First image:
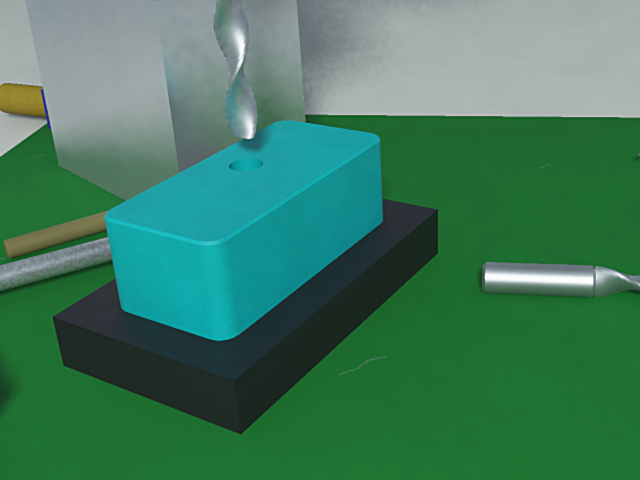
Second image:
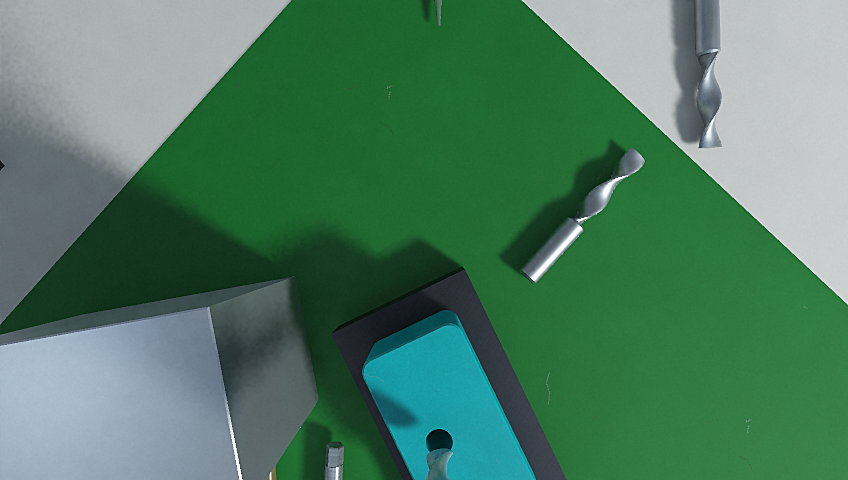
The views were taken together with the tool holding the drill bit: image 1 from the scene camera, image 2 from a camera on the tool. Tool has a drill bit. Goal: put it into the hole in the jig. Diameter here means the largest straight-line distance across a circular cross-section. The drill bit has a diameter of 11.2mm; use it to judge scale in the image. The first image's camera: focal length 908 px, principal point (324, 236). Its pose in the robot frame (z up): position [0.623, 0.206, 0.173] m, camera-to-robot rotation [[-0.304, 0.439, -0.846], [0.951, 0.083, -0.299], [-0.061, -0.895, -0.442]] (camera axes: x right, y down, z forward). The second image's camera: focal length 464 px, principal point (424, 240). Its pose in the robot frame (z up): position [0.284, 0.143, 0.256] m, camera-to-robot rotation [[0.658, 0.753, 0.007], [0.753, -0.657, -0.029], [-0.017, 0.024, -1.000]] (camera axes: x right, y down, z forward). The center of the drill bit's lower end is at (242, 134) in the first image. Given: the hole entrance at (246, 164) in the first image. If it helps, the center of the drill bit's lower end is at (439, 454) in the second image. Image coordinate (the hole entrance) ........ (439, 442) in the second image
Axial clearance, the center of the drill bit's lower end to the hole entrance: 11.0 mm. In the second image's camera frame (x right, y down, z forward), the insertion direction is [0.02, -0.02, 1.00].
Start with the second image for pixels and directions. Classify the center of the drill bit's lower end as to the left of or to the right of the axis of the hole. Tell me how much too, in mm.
0.0 mm
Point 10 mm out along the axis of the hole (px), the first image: (243, 137)
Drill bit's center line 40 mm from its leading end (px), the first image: (229, 16)
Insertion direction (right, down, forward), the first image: [0.06, 0.89, 0.44]
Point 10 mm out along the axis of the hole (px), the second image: (439, 453)
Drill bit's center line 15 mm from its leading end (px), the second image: (440, 474)
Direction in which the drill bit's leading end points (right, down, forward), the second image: [0.02, -0.02, 1.00]
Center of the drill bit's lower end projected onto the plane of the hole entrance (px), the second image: (439, 442)
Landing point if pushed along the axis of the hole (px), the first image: (246, 164)
